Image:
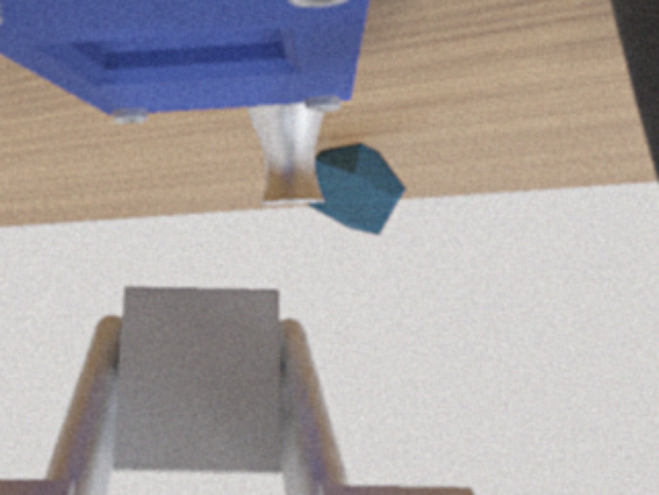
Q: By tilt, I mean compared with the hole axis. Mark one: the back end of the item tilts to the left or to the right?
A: left

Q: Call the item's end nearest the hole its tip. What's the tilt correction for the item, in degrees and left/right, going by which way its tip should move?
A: 4° left

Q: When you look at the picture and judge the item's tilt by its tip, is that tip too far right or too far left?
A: The tip is too far right.

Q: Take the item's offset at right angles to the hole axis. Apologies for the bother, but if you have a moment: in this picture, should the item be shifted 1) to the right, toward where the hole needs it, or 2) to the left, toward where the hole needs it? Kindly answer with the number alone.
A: 2

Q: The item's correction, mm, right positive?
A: -1.7 mm

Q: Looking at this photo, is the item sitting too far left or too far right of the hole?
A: It's sitting too far right.

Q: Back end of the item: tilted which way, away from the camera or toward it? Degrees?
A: Toward the camera, 10°

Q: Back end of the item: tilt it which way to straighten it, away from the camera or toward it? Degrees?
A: Away from the camera, 10°

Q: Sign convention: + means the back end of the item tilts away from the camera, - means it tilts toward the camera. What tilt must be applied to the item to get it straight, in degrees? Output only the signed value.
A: +10

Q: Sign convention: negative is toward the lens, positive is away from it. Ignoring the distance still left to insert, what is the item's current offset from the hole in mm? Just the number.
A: 38.1
